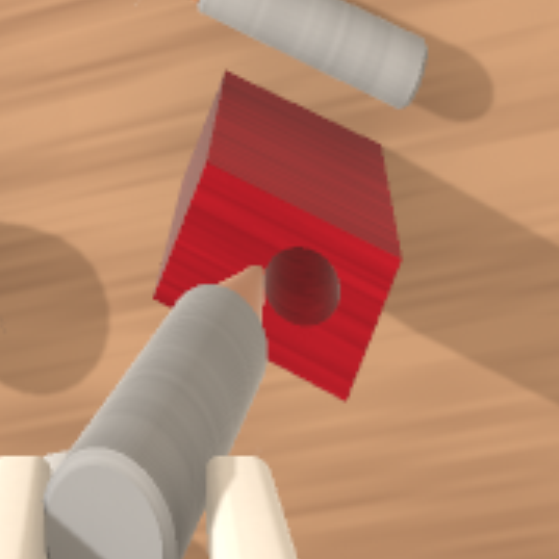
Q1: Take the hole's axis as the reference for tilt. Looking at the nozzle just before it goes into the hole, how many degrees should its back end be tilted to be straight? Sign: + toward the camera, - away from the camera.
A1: -9.0°
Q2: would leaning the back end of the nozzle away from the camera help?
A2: yes
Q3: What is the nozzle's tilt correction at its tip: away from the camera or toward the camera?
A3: The tip needs 9.0° toward the camera.
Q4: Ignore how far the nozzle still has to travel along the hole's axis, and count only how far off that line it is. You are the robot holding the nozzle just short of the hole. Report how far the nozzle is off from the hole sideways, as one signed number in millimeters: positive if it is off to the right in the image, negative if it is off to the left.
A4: -7.2 mm
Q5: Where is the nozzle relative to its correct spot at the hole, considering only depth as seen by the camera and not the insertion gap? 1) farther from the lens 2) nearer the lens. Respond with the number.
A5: 2
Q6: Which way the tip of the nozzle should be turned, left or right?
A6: It should be turned to the left.
